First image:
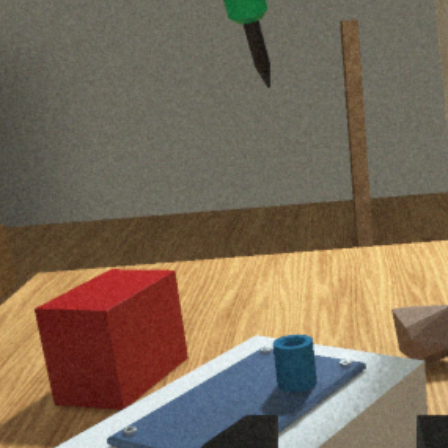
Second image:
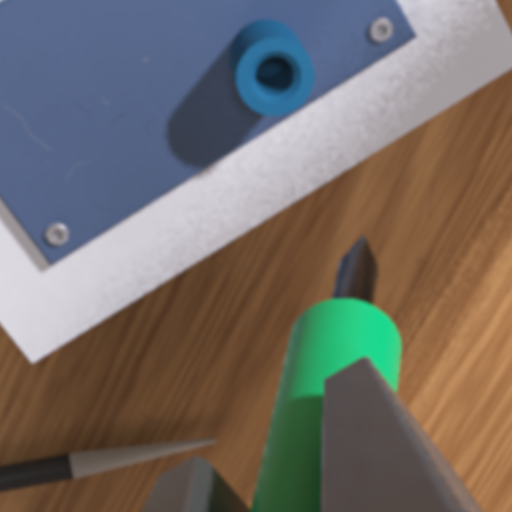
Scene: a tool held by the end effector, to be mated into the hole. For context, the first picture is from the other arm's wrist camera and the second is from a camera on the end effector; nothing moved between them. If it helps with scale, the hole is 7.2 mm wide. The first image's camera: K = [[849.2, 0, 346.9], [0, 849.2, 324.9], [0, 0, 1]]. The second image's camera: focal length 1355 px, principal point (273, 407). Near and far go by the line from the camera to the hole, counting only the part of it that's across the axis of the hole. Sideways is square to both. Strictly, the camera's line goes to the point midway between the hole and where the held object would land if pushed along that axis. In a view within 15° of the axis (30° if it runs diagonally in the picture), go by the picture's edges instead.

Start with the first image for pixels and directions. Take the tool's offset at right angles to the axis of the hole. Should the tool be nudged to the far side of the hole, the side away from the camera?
No
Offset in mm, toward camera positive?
-1 mm
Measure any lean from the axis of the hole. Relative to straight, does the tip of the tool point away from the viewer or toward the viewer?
away
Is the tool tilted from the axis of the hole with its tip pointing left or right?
right
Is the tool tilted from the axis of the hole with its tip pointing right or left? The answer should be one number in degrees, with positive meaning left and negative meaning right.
-9.4
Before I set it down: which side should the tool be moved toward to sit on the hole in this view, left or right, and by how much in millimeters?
Left, 1 millimeter
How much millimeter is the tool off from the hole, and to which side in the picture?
1 mm to the right
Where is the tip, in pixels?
(268, 87)
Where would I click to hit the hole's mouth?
(292, 341)
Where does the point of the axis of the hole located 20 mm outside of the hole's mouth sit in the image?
(287, 287)
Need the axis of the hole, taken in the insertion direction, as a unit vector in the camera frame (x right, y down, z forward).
[0.07, 0.94, 0.34]
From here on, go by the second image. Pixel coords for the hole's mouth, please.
(275, 77)
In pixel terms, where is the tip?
(363, 238)
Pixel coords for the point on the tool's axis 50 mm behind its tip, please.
(319, 499)
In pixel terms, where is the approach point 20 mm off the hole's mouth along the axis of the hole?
(289, 106)
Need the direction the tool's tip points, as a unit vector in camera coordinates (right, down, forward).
[0.14, -0.60, 0.79]
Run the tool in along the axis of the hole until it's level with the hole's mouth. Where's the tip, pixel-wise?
(281, 73)
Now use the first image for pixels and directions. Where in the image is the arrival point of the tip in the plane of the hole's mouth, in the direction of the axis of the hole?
(294, 340)
